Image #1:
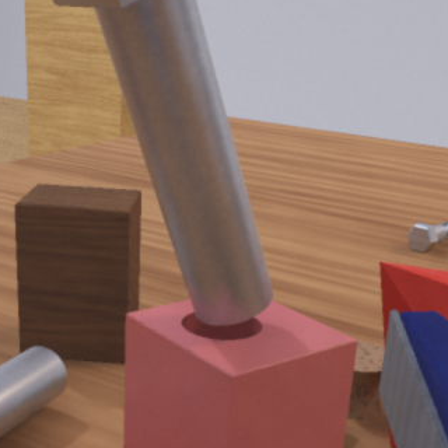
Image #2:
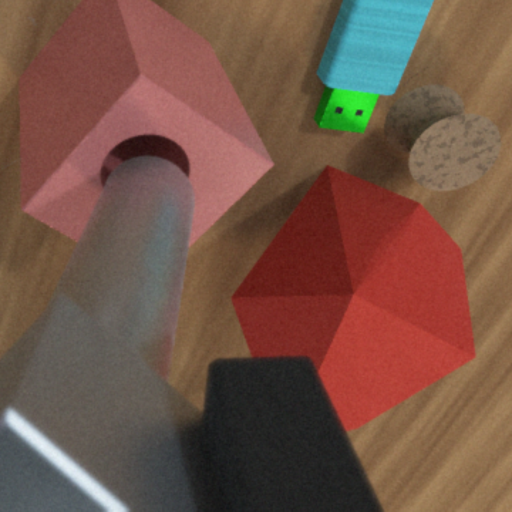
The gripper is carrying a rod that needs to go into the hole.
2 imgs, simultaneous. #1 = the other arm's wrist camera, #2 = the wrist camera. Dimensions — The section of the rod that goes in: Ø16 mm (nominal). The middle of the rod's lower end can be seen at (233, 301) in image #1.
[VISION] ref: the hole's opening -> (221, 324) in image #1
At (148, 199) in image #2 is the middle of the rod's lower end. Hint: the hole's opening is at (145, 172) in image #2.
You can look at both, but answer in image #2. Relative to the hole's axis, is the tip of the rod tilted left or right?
Right

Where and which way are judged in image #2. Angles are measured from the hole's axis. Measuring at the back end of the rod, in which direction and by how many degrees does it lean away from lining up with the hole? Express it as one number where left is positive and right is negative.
+11°

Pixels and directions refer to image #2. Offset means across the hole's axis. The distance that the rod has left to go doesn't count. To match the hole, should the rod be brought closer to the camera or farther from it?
Closer

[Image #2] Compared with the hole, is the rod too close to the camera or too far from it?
Too far

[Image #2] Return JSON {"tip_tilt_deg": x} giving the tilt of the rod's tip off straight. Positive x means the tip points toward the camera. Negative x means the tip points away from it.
{"tip_tilt_deg": -18}

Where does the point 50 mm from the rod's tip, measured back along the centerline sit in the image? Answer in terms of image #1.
(160, 53)

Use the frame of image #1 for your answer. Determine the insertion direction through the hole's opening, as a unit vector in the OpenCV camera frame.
[-0.04, 0.91, 0.40]

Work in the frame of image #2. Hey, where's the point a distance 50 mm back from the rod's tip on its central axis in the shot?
(99, 360)

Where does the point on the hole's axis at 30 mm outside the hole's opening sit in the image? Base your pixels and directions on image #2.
(176, 290)

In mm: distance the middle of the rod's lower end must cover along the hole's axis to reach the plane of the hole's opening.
5.1 mm

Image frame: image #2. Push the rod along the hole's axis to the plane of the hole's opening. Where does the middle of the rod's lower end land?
(144, 182)

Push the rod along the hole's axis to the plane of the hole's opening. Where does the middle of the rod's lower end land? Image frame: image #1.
(231, 325)

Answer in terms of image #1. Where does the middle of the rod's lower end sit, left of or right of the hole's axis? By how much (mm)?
Right, 2.0 mm
